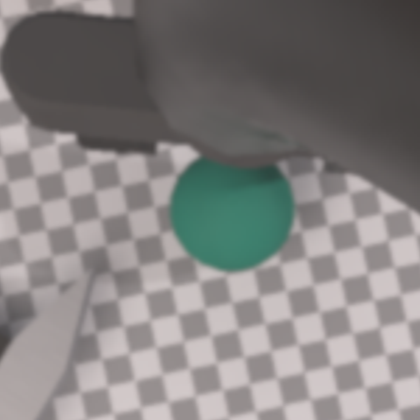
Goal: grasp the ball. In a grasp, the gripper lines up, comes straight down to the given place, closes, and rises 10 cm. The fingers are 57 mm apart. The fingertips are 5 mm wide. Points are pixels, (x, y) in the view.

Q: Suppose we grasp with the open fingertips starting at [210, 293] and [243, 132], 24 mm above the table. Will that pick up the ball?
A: Yes.
